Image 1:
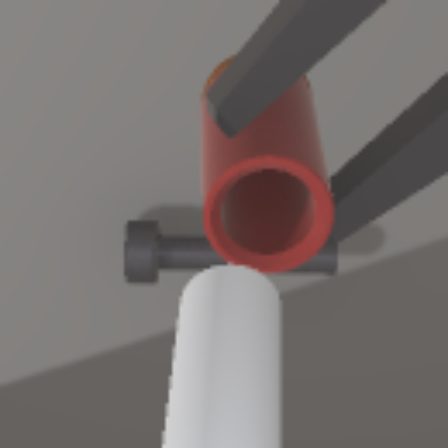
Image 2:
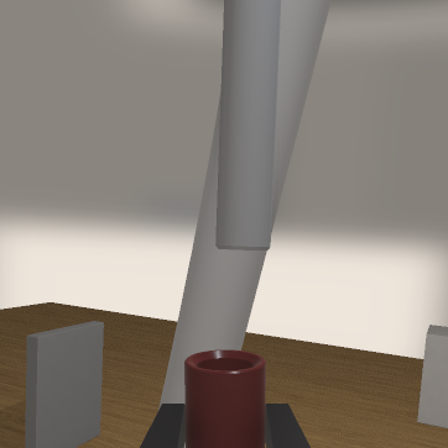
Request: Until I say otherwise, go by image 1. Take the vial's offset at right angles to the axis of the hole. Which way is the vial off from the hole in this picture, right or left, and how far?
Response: Left, 7 mm
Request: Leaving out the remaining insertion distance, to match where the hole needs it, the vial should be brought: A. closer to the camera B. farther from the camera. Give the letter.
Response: B
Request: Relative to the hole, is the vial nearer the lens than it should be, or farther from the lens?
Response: Nearer
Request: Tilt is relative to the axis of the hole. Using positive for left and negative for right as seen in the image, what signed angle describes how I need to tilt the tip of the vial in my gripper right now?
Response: 3°
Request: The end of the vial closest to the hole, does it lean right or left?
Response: It leans right.
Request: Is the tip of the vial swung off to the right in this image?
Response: Yes.
